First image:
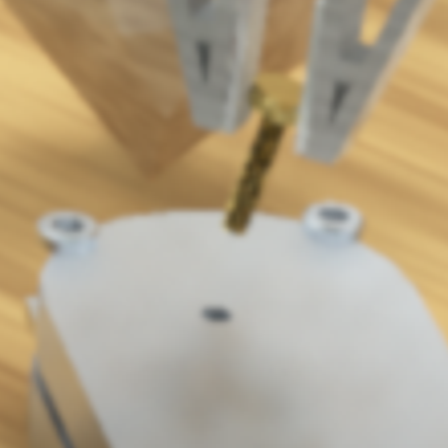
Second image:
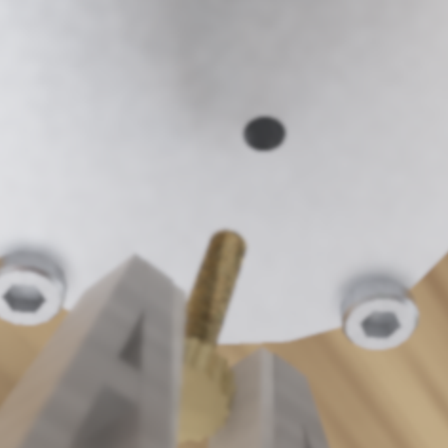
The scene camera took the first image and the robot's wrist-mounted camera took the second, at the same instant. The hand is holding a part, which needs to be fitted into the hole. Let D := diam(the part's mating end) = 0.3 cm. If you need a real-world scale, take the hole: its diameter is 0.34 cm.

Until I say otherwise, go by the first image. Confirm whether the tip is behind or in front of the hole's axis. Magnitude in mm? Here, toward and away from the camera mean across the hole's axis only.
behind, 5 mm

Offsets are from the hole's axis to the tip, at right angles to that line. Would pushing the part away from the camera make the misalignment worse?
Yes

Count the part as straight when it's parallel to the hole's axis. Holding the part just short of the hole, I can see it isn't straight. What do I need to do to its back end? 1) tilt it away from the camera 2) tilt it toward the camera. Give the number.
2

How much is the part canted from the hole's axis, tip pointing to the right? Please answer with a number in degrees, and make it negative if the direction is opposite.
-13

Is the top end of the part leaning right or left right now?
Right
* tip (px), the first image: x=233, y=228
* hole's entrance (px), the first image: x=216, y=314
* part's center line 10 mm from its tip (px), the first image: x=264, y=147
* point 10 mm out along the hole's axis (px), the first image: x=226, y=231
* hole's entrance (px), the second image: x=264, y=134
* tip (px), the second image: x=228, y=244
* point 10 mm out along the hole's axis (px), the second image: x=270, y=217
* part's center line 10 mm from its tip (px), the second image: x=198, y=331
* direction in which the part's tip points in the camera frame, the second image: [0.17, -0.64, 0.75]
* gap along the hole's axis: 8 mm
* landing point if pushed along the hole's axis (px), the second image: x=226, y=181
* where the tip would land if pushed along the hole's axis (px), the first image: x=226, y=291
